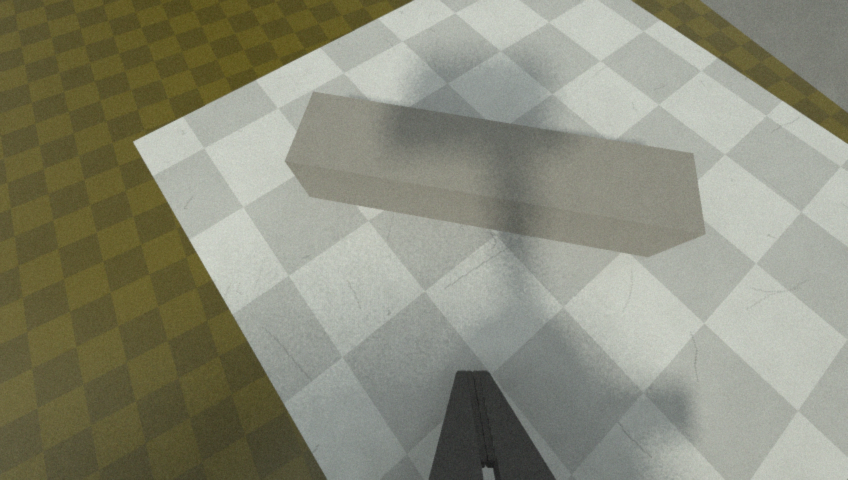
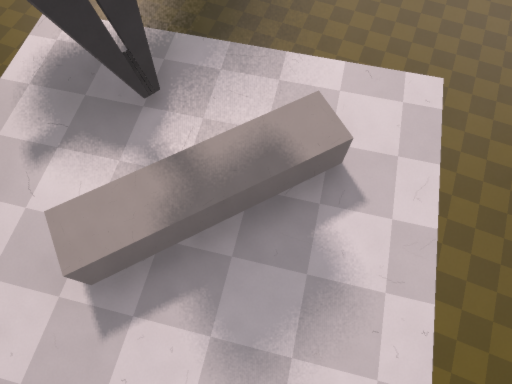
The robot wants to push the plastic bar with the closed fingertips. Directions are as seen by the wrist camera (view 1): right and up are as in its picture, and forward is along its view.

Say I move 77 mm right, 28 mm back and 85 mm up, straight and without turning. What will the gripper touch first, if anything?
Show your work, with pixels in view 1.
Path of the gripper's tip: (471, 374) to (777, 101)
Height above the table: 6 mm to 63 mm
Nothing is in the way.
Answer: Nothing
